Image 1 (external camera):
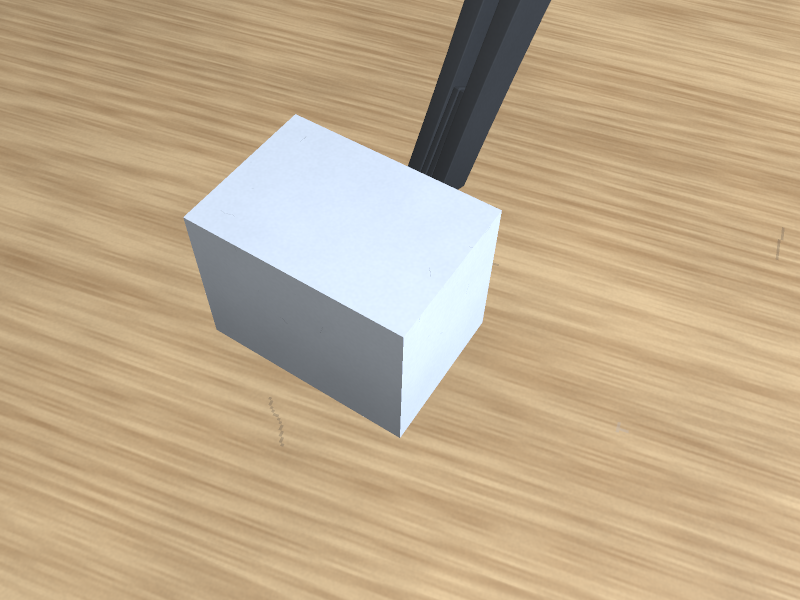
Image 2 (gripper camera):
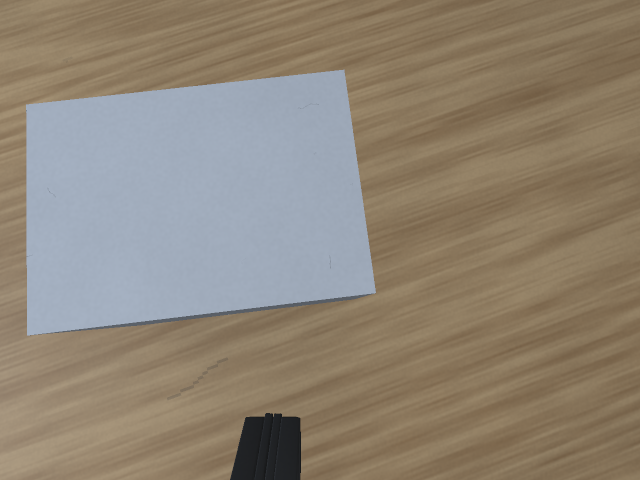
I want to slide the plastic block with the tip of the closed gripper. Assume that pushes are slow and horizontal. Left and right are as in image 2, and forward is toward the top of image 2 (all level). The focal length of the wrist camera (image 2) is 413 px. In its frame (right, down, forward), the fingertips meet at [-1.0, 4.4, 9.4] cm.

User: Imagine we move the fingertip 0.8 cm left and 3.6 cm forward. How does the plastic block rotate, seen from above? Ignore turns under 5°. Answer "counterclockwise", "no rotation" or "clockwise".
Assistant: no rotation

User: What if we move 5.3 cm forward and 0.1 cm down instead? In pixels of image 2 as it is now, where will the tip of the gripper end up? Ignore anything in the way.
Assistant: [278, 208]
